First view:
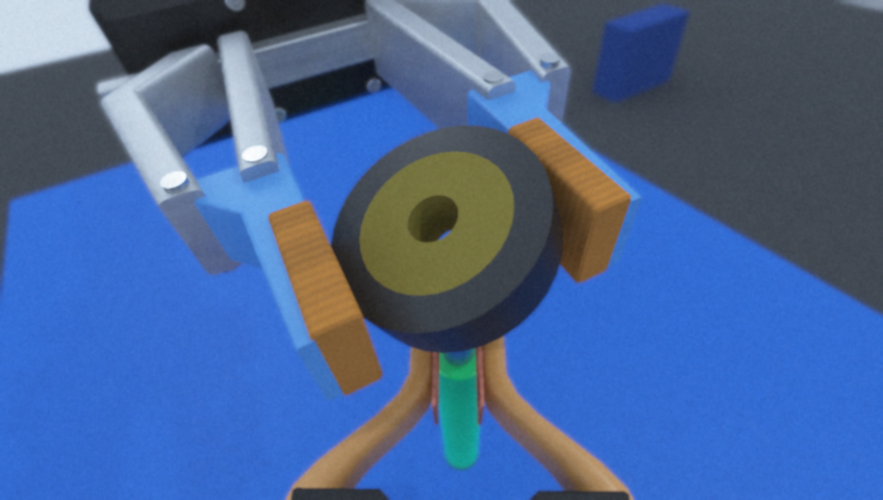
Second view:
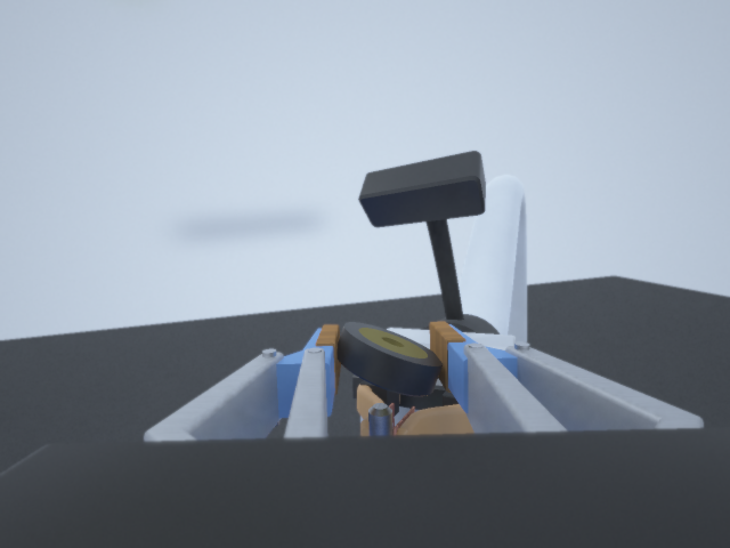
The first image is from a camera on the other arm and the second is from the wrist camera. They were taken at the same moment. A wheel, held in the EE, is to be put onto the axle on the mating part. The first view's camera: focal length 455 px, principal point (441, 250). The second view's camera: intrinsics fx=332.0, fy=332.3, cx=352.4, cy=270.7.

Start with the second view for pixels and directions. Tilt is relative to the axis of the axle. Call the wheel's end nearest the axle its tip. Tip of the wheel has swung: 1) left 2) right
1
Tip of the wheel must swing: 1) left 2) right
2
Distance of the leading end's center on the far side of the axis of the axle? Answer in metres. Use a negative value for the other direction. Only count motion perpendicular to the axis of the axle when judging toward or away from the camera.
0.0040
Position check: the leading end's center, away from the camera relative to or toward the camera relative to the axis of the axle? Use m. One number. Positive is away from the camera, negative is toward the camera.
0.0040
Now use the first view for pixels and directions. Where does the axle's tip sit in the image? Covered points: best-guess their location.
(455, 271)
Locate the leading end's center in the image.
(455, 249)
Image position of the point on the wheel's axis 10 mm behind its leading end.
(437, 224)
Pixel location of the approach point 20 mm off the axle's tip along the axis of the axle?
(454, 211)
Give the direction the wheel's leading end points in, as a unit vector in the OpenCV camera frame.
[0.37, 0.46, 0.81]
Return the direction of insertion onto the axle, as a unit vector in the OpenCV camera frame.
[0.04, 0.62, 0.78]
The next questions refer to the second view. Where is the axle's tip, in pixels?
(380, 406)
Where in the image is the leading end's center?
(382, 369)
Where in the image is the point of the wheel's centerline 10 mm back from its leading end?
(391, 347)
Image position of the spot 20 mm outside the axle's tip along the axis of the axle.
(378, 356)
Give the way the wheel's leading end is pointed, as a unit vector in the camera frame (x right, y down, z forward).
[-0.33, 0.94, 0.05]
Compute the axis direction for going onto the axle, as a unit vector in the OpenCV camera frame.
[0.03, 1.00, 0.04]
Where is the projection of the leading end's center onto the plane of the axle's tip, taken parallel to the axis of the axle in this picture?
(383, 401)
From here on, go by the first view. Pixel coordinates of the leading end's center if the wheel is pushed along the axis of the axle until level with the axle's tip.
(456, 286)
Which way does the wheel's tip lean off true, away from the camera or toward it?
Away
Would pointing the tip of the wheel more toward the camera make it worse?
No
